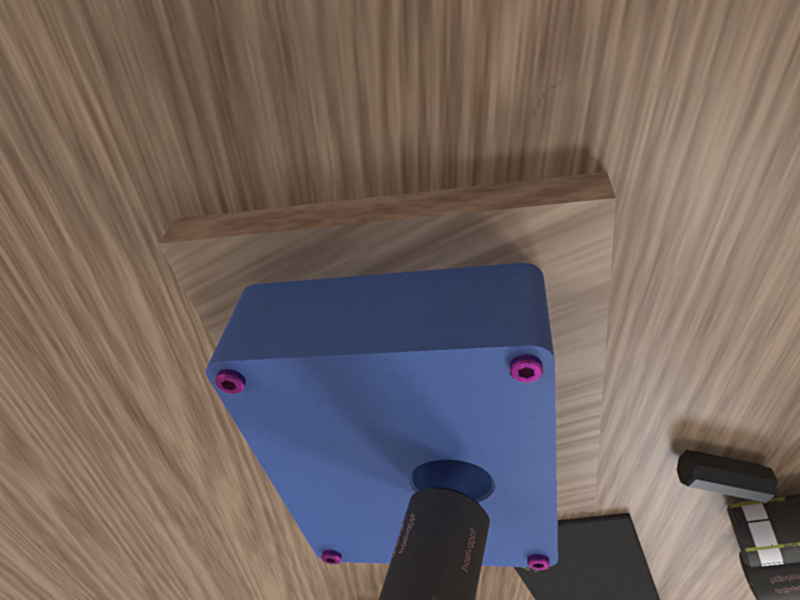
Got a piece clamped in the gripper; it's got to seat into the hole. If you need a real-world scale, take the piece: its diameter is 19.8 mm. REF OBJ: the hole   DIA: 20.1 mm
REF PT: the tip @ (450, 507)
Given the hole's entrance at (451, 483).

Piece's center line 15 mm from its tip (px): (435, 567)
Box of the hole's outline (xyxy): [411, 461, 492, 504]
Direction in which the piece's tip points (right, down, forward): [0.29, -0.63, 0.72]
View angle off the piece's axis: 61°

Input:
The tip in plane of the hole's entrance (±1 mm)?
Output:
No
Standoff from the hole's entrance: 6 mm
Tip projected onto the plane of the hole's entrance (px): (451, 485)
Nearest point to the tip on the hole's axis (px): (450, 505)

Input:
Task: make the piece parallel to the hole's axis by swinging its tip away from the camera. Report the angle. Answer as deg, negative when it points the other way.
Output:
-1

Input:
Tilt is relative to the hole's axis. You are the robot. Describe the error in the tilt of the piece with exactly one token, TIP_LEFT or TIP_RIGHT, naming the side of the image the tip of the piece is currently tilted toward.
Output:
TIP_RIGHT

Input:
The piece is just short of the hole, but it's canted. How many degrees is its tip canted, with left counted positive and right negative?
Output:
-11°

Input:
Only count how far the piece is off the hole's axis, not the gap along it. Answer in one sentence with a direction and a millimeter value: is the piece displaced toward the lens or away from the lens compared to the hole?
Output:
It is displaced 1 mm away from the lens.
